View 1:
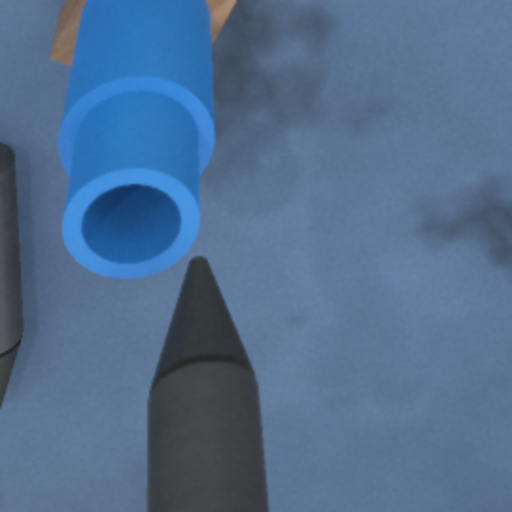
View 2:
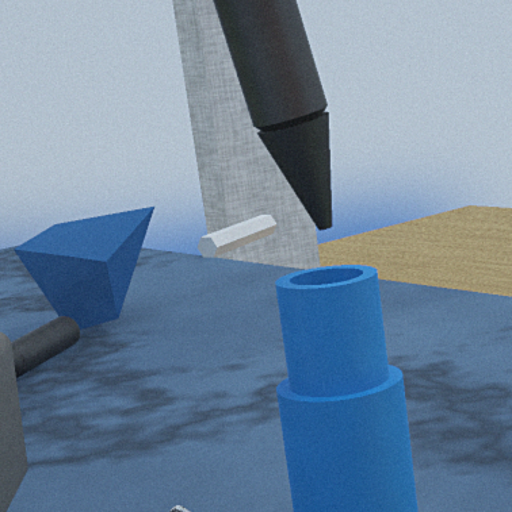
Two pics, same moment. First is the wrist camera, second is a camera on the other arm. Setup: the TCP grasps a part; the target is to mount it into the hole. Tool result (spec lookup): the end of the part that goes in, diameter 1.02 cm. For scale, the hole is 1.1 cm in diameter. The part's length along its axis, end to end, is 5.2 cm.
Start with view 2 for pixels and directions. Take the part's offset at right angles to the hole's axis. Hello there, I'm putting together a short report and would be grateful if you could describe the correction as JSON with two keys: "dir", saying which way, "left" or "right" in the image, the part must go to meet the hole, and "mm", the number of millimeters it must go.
{"dir": "left", "mm": 0.8}
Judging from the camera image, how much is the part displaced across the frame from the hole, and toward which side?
0.8 mm toward the right
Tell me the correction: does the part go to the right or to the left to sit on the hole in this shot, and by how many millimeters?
To the left, 0.8 millimeters
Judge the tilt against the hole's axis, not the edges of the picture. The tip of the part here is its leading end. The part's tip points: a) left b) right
b
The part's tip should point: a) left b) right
a
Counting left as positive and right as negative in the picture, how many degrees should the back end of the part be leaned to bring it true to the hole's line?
-10°
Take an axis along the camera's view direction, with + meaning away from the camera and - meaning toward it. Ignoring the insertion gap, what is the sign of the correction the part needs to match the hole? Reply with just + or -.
+
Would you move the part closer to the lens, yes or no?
No
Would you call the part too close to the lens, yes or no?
Yes
